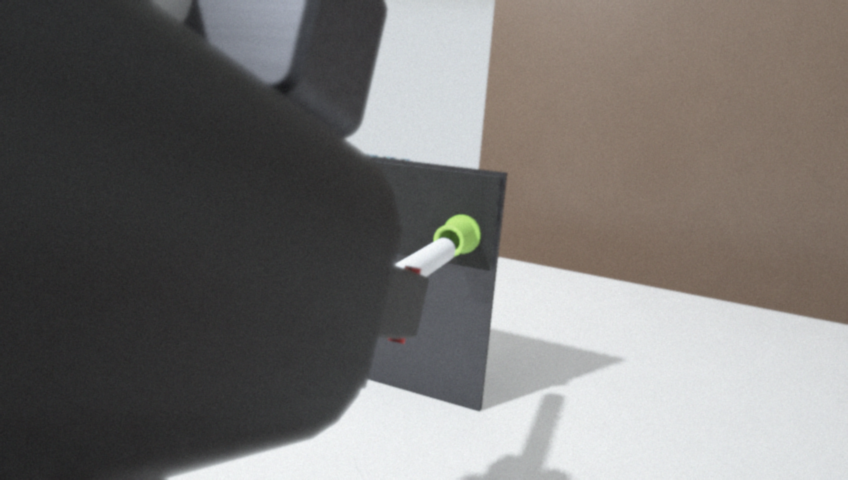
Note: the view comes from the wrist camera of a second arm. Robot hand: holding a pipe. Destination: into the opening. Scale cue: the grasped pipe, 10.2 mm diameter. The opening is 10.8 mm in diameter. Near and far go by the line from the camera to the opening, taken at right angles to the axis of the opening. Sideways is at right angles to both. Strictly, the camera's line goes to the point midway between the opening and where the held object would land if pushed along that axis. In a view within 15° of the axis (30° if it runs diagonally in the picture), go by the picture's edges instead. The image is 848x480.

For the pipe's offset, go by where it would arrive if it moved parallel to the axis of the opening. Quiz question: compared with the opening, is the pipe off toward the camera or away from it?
Toward it

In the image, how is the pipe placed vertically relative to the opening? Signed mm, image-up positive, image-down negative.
-2.3 mm

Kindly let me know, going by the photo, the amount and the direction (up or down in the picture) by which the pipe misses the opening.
Down, 2.3 mm
